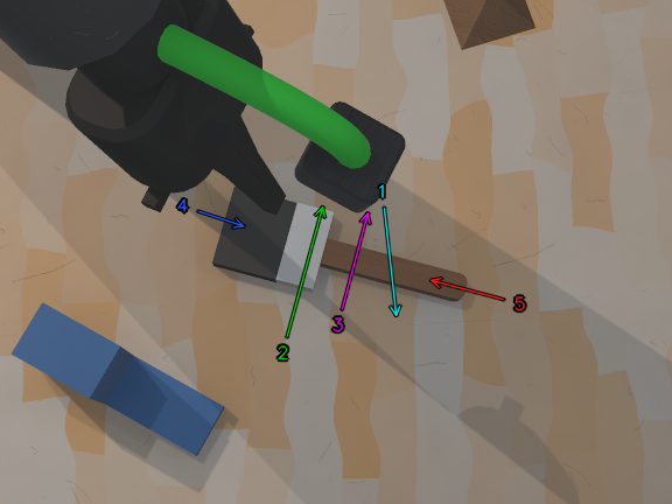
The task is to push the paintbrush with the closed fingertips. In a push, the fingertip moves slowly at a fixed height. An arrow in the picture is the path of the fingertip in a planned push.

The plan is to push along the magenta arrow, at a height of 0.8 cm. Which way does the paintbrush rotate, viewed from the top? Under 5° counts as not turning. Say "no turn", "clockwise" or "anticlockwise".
anticlockwise
